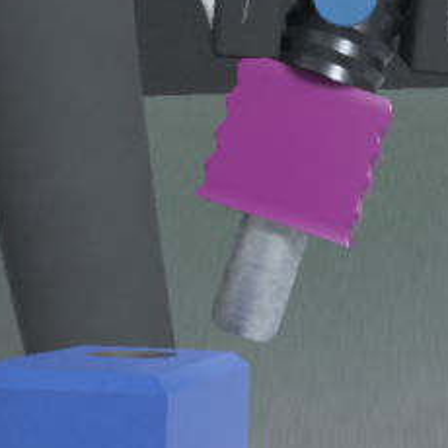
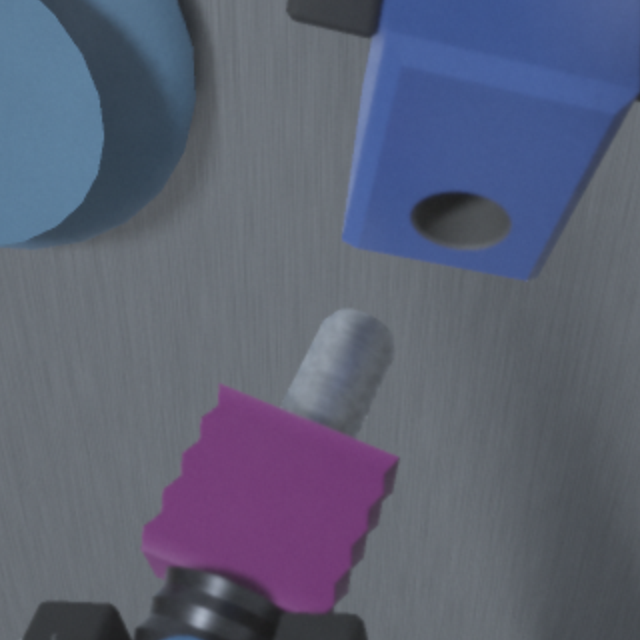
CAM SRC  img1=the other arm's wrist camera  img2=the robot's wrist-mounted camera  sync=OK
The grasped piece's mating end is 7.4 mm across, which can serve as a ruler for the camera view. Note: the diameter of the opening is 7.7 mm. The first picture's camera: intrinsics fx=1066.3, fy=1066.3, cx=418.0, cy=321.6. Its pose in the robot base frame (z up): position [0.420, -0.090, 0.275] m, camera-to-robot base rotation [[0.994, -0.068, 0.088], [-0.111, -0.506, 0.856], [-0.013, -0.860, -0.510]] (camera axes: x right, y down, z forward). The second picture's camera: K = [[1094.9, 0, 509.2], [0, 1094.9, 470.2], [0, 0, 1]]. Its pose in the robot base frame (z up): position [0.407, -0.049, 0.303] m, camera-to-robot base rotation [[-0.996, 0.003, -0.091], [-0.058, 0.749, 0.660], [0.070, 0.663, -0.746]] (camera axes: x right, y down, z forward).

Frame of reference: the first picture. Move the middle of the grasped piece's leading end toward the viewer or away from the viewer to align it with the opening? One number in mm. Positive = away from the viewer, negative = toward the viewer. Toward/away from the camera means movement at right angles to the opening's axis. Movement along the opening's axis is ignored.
-16.6

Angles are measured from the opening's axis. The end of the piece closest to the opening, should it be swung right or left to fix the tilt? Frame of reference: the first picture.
It should be swung right.

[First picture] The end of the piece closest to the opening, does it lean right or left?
It leans left.

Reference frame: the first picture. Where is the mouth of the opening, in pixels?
(132, 354)

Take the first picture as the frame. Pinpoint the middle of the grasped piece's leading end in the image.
(240, 333)

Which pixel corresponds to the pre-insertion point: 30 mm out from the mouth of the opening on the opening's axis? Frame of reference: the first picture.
(139, 22)

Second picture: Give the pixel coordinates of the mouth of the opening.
(460, 222)

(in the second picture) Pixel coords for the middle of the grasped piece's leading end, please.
(364, 328)

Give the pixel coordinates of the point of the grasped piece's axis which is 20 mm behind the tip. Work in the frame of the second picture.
(275, 512)

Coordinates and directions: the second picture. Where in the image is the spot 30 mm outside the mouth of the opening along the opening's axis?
(428, 578)

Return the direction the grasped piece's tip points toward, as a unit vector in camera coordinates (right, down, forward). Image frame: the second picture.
[0.34, -0.86, 0.37]

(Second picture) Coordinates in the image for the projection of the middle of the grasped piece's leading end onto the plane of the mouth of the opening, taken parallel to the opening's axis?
(365, 318)

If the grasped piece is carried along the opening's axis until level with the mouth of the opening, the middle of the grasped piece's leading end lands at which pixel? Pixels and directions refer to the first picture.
(239, 342)

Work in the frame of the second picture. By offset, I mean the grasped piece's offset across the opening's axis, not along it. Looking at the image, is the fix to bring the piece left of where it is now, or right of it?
The fix is to bring it right.

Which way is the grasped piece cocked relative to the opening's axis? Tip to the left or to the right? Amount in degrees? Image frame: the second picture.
16.7° right

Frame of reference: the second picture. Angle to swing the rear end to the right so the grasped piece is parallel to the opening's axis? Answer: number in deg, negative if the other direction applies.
16.7
